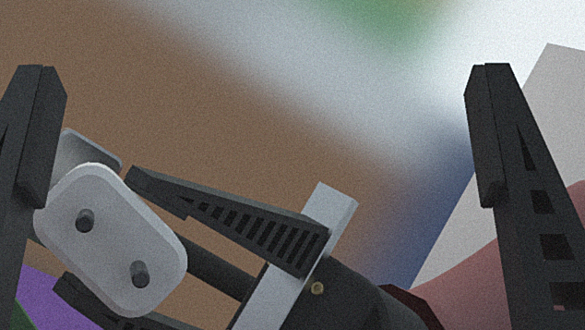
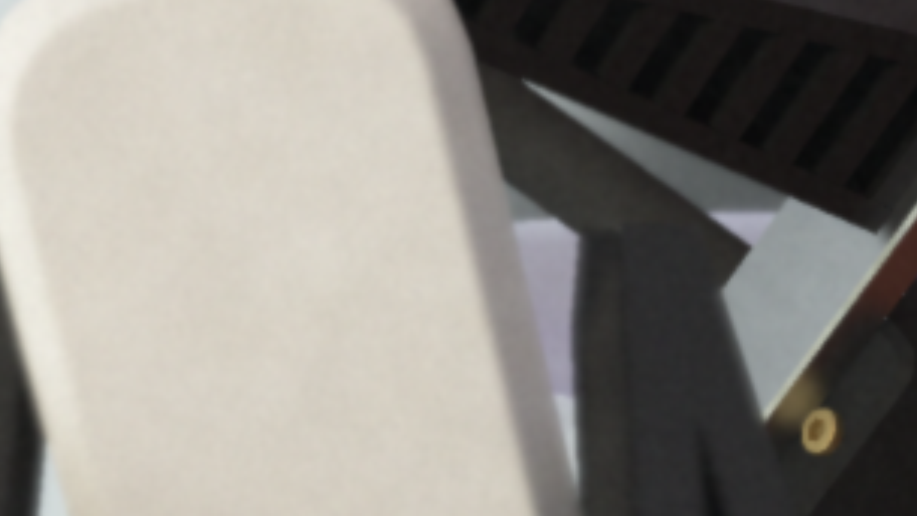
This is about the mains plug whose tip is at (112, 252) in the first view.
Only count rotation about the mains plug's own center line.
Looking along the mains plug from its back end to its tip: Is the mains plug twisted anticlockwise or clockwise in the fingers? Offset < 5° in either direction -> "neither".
anticlockwise
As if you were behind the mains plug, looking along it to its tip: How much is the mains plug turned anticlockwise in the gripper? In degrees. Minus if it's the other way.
13
